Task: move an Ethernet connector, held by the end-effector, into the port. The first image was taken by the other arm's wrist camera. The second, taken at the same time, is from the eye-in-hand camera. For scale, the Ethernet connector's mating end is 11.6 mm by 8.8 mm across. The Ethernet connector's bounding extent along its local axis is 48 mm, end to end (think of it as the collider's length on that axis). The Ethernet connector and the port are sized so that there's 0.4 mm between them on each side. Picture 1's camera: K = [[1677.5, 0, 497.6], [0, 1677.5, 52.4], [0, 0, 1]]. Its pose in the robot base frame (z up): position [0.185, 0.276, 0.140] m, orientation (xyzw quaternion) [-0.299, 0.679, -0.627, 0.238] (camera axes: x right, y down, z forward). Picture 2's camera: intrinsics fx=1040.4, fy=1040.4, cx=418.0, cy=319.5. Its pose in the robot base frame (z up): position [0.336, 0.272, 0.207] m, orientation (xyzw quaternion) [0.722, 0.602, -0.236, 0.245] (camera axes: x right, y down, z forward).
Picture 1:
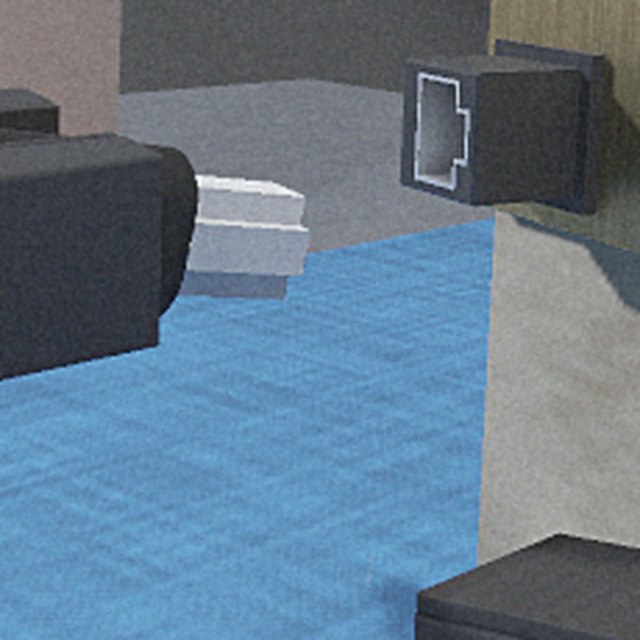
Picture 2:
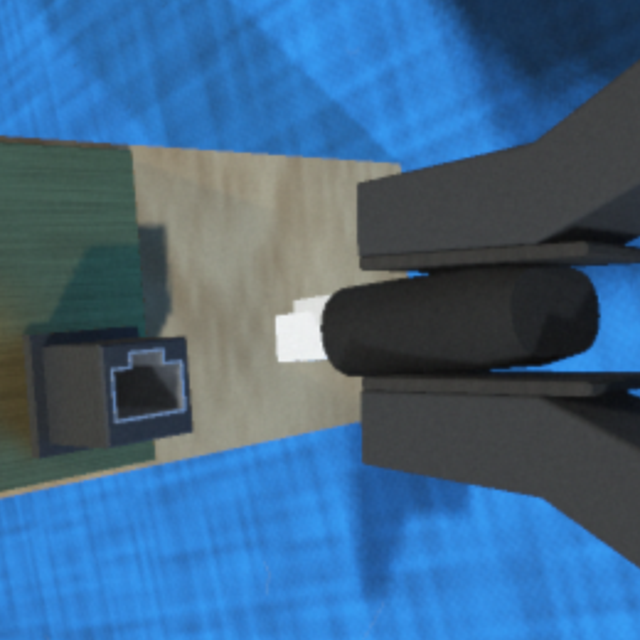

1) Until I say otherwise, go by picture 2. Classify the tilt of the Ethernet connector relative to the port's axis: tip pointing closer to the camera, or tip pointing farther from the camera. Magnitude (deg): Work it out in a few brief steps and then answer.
If it were straight, the Ethernet connector would be seen about 44° from end-on
It's seen about 35° from end-on
Its rear end leans 44 - 35 = 9° closer to the camera, so its tip points farther from the camera
Answer: 9 deg farther
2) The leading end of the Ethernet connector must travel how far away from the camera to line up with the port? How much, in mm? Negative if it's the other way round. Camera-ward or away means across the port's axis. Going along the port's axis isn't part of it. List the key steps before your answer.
Picture 2: tip at (309, 338), port at (149, 390)
Picture 1: tip at (280, 240), port at (436, 130)
Let g be the gap along the axis, d the offset away from picture 2's camera, and s the offset downward in picture 2
s ≈ -7.8 mm
In picture 2 it looks 22.3 mm out along the axis: 0.59 g + 0.81 d + 0.03 s = 22.3
In picture 1 it looks 11.1 mm across the axis (down is positive): 0.96 d - 0.28 s = 11.1
Solving: g = 25.4 mm, d = 9.3 mm
Answer: -9.3
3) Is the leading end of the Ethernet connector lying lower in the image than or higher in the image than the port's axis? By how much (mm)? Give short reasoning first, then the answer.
Tip at (309, 338), port at (149, 390)
Gap along the axis ≈ 25.8 mm
Pushed straight in, it lands at (197, 341)
Its miss has a component of 49.1 px up in the image
Scale that way ≈ 6.3 px/mm
Offset = 49.1 / 6.3 = 7.8 mm
Answer: 7.8 mm higher
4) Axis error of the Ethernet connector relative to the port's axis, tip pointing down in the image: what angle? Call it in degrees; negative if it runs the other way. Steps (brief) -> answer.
Tip at (309, 338)
30 mm back along its center line: (446, 323)
If it were straight, that would be at (473, 333)
The difference has a component of 9.4 px up in the image
At about 7.9 px/mm, that's 9.4 / 7.9 = 1.2 mm
Its rear end leans asin(1.2 / 30) = 2° that way, so its tip points down in the image
Answer: 2
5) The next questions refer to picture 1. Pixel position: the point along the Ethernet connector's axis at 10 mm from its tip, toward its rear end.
(203, 235)
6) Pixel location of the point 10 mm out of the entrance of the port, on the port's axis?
(368, 135)
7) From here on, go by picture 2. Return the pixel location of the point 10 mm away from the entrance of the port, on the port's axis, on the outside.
(189, 391)
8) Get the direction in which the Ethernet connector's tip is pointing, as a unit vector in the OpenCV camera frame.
[-0.65, 0.07, 0.75]
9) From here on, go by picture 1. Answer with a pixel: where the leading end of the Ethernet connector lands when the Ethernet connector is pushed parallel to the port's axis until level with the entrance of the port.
(466, 221)
